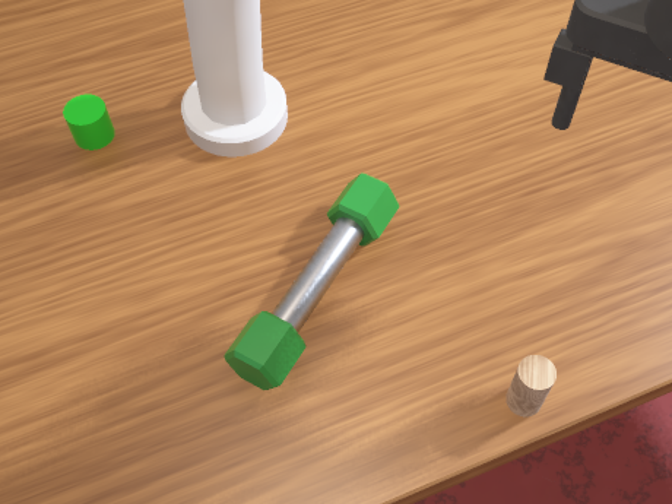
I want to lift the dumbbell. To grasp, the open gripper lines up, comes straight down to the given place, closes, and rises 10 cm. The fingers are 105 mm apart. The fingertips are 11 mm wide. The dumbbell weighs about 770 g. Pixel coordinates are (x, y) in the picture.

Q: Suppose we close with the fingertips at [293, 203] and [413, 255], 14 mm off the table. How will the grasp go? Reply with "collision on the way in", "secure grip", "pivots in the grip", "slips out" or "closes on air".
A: pivots in the grip
